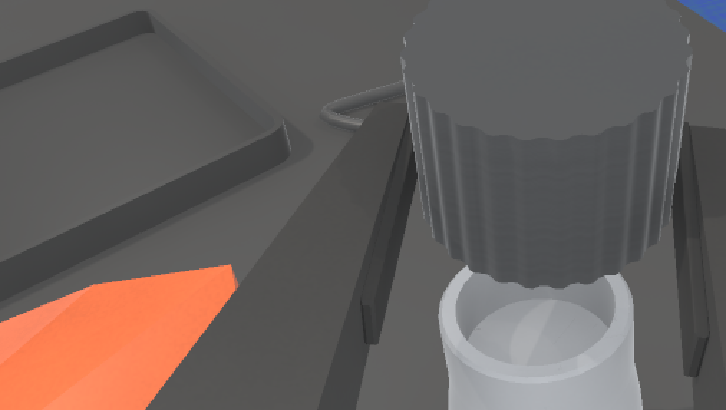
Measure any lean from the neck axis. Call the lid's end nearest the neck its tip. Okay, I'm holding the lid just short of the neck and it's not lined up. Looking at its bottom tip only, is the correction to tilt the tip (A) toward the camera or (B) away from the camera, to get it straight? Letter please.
A
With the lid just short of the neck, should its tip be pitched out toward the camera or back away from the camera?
Out toward the camera
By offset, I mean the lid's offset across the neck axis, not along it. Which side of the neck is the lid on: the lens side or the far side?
the far side
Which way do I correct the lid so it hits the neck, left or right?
left
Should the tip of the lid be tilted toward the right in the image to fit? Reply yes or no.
yes
